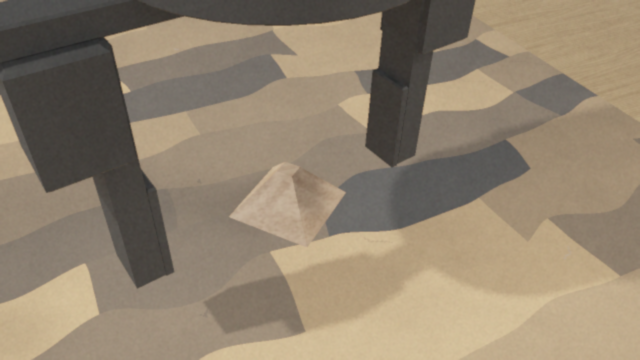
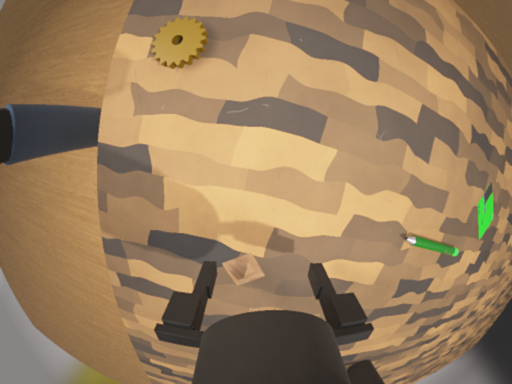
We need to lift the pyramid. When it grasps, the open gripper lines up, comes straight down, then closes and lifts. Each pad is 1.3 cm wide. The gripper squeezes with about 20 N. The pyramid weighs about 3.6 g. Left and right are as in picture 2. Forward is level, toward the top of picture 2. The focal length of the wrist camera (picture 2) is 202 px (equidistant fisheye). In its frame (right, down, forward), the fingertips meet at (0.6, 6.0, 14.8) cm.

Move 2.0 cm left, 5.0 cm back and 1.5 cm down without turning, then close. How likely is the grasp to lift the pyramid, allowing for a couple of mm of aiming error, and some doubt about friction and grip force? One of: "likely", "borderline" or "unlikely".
unlikely
